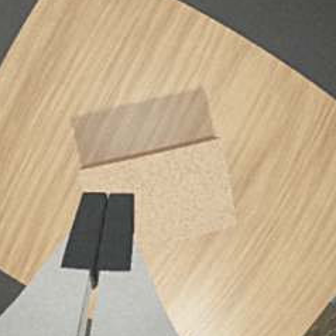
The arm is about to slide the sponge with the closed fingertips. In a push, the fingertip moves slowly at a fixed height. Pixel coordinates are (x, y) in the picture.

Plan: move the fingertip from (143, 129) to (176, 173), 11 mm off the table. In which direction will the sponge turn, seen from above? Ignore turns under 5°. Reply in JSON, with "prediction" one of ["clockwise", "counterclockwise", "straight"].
{"prediction": "clockwise"}
